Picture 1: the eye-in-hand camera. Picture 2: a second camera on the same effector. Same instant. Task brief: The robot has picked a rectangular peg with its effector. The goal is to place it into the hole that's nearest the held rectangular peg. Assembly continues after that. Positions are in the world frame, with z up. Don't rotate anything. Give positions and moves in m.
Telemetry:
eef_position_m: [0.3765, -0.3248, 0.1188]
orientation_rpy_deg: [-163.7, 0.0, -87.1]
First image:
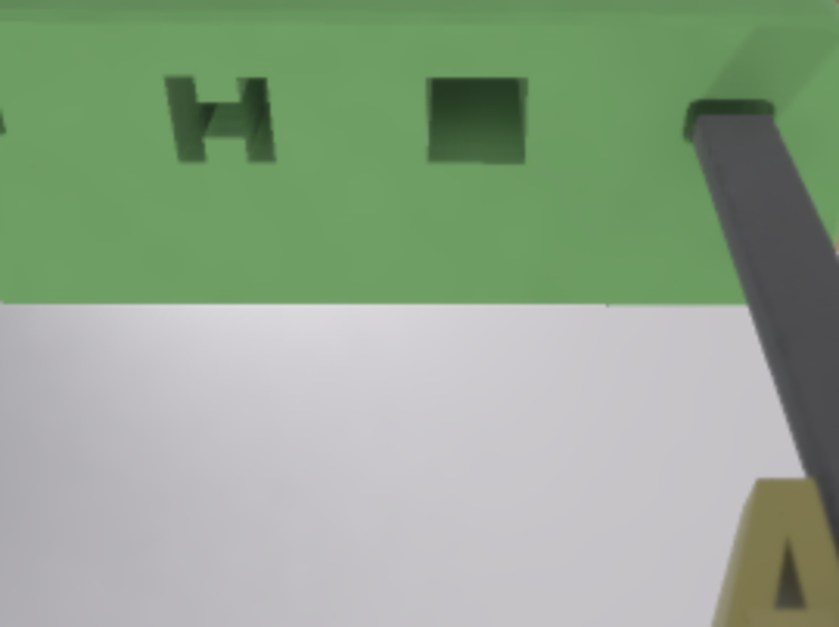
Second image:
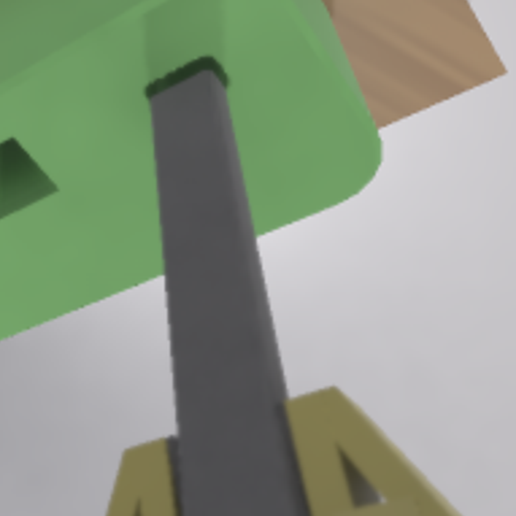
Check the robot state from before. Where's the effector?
[0.3765, -0.3248, 0.1188]
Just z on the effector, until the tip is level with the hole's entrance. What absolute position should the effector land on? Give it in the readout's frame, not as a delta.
[0.3765, -0.3248, 0.1165]
